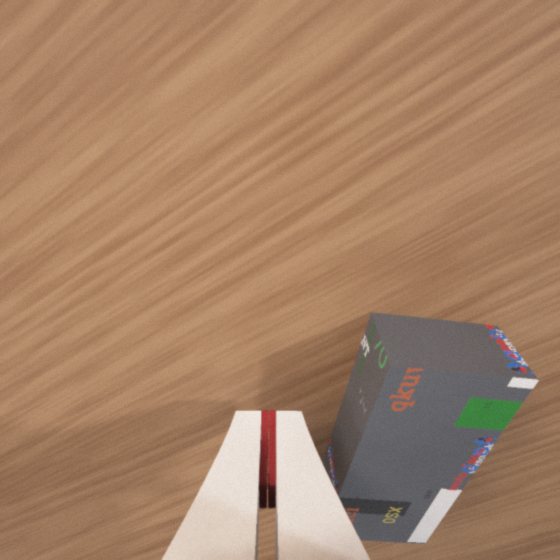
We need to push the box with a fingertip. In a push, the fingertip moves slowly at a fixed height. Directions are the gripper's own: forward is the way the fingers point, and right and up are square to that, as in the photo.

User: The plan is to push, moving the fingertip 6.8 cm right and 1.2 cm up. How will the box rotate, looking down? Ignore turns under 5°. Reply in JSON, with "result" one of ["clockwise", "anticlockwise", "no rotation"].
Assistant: {"result": "clockwise"}
